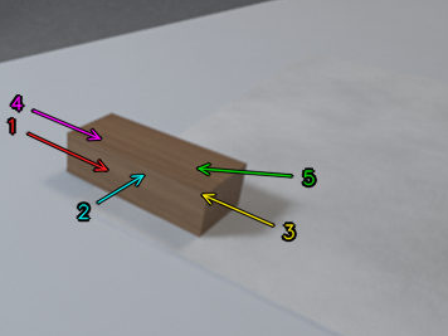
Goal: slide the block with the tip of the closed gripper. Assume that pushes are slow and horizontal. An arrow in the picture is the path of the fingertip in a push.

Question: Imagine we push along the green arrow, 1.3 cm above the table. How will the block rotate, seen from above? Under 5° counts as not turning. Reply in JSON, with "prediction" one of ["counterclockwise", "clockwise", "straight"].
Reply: {"prediction": "clockwise"}
